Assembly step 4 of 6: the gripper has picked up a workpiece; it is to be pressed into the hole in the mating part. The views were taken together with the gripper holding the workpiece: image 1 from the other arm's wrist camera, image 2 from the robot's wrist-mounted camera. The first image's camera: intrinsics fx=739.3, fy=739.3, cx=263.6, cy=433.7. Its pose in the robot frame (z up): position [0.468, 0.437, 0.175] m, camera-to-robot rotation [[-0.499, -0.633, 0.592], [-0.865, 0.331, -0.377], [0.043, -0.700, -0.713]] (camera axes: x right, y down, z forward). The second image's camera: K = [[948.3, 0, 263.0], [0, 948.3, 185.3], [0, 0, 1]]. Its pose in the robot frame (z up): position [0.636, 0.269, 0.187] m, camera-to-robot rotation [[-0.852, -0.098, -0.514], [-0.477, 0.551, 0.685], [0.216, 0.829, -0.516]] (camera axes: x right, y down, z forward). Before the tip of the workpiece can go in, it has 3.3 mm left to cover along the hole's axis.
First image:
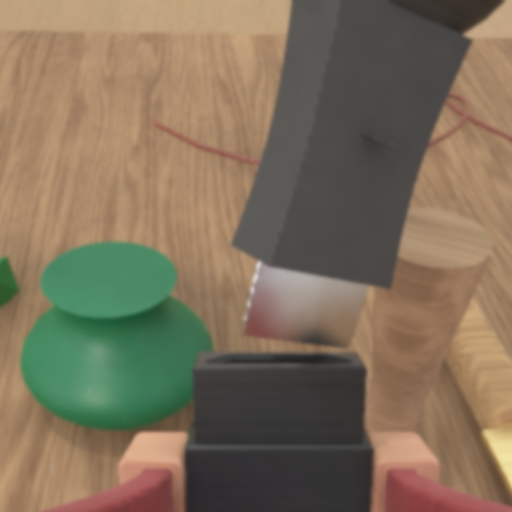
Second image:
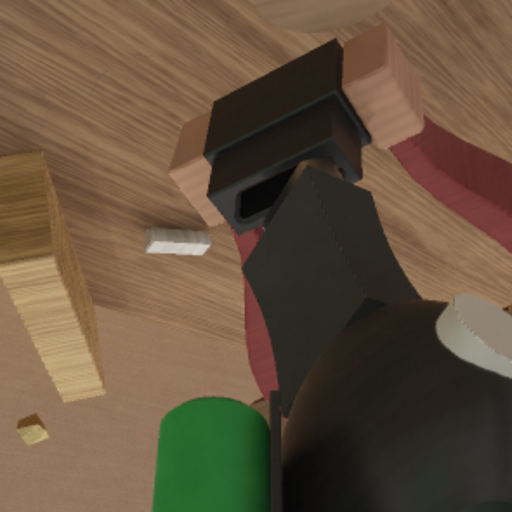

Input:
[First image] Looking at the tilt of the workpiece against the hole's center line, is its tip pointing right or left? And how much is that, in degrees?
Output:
15.0° left

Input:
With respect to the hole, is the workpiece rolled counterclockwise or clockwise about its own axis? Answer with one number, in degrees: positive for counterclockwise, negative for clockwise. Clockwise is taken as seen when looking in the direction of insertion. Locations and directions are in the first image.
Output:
27.4

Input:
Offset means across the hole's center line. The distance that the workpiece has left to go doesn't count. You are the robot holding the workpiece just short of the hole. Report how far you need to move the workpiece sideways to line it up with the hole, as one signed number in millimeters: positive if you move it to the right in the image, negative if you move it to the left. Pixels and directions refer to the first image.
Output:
-2 mm

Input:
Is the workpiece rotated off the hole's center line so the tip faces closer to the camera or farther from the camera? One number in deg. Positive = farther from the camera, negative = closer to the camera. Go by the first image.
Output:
2.0
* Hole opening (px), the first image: [278, 358]
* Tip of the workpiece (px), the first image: [291, 338]
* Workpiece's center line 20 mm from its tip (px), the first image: [327, 211]
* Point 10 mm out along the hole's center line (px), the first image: [279, 295]
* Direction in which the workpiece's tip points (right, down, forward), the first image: [-0.26, 0.90, 0.35]
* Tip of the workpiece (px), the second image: [291, 196]
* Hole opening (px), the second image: [283, 189]
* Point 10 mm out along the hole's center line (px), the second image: [280, 223]
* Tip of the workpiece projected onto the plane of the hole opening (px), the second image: [292, 185]
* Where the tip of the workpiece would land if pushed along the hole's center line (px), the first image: [290, 358]

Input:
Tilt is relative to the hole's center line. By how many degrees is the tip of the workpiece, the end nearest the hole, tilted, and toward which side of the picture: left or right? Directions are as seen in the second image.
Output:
13.6° to the left

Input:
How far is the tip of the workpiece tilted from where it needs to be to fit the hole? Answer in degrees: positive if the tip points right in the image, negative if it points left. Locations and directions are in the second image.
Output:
-13.6°
